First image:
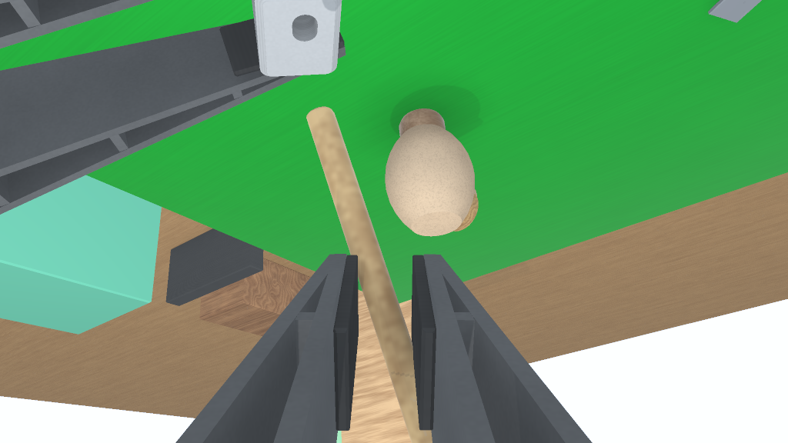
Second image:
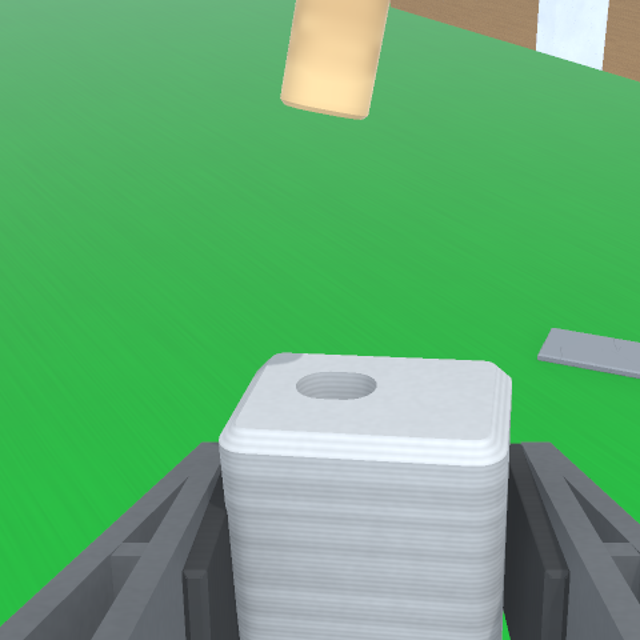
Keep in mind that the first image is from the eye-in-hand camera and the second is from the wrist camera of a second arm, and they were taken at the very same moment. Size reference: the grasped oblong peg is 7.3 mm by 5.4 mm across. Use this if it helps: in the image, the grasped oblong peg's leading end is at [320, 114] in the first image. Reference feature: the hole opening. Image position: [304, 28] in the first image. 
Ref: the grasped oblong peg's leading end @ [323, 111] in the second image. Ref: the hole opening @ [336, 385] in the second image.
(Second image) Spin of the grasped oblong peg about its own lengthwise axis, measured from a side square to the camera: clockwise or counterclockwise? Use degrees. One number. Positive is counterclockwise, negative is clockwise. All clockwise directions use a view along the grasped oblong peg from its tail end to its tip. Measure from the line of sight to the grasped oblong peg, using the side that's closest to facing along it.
13
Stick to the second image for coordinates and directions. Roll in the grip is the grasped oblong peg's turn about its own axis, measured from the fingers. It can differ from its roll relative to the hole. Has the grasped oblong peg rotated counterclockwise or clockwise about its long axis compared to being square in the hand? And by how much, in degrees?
Counterclockwise, 12 degrees
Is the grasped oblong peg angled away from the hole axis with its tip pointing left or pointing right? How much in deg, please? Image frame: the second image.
Left, 13 degrees
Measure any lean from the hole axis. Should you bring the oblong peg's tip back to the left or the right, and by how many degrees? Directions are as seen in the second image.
The right, 13°
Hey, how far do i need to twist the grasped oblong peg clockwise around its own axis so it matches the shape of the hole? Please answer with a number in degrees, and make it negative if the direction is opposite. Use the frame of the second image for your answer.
23
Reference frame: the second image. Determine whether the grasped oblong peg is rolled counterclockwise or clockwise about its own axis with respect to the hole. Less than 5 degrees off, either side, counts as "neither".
Counterclockwise
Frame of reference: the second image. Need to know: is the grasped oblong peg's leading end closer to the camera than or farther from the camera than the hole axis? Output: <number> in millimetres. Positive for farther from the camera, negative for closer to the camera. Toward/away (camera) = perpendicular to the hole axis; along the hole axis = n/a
0.0
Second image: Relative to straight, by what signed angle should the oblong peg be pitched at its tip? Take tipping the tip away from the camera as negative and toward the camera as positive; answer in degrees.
-7°
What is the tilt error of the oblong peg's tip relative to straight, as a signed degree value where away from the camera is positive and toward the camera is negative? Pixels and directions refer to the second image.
-7°
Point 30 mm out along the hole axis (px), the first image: [323, 134]
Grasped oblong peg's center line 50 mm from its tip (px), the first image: [400, 356]
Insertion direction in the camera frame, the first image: [-0.20, -0.86, 0.48]
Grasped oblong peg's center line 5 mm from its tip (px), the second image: [334, 47]
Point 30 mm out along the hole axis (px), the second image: [320, 45]
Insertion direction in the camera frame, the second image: [0.02, 0.89, 0.45]
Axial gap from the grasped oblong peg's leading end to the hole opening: 24.8 mm
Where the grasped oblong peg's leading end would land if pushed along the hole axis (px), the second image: [336, 385]
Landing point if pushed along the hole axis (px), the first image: [304, 28]
